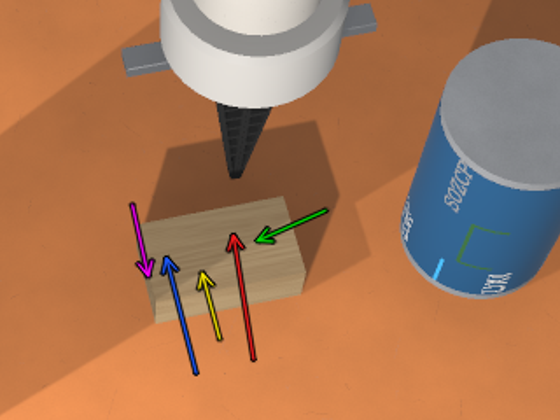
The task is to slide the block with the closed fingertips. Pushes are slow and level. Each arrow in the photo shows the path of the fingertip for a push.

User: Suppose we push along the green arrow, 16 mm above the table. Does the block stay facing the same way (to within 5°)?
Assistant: Yes.
